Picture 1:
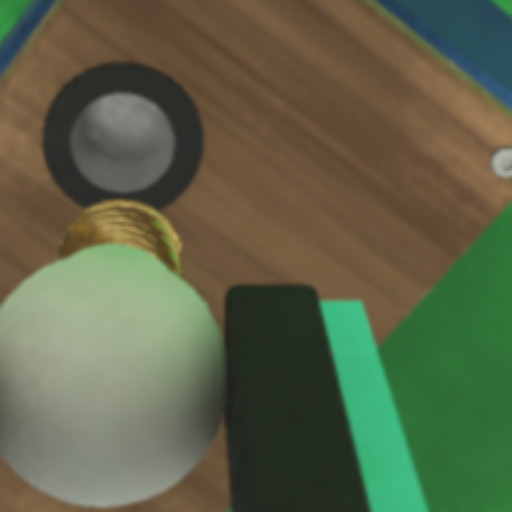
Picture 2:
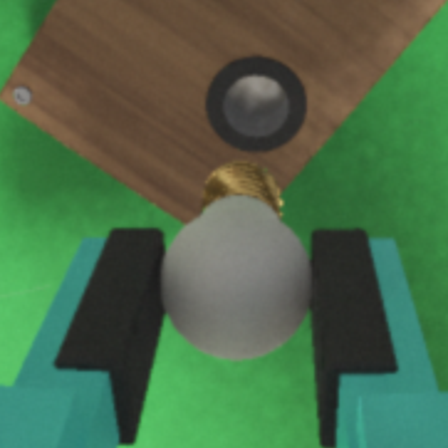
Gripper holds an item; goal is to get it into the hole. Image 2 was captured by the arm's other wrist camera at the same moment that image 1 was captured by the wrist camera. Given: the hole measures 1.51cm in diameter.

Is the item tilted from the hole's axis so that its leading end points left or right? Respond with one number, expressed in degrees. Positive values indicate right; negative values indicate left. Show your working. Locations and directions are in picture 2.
Leading end at (241, 193)
30 mm back along its center line: (236, 289)
If it were straight, that would be at (233, 288)
The difference has a component of 3.1 px right
At about 6.92 px/mm, that's 3.1 / 6.92 = 0.4 mm
Its tail end leans asin(0.4 / 30) = 1° that way, so its leading end points left
Answer: -1

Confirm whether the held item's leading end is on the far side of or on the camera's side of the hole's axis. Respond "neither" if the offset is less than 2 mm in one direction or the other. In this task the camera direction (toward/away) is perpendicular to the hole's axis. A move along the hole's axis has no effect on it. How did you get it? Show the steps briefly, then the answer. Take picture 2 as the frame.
Picture 2: leading end at (241, 193), hole at (256, 106)
Picture 1: leading end at (121, 255), hole at (122, 143)
Let g be the gap along the axis, d the offset away from picture 2's camera, and s the offset to the right in picture 2
s ≈ -1.4 mm
In picture 2 it looks 15.8 mm out along the axis: 0.35 g + 0.94 d + 0.01 s = 15.8
In picture 1 it looks 12.4 mm out along the axis: 0.3 g - 0.95 d + 0.04 s = 12.4
Solving: g = 43.5 mm, d = 0.6 mm
Answer: neither
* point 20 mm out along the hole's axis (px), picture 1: (117, 189)
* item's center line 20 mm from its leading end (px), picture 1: (110, 334)
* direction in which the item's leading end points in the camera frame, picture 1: [0.01, -0.32, 0.95]
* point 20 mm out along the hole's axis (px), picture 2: (253, 140)
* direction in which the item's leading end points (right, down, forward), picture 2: [-0.01, -0.42, 0.91]
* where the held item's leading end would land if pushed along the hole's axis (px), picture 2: (249, 108)
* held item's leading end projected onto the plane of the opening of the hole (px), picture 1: (132, 140)
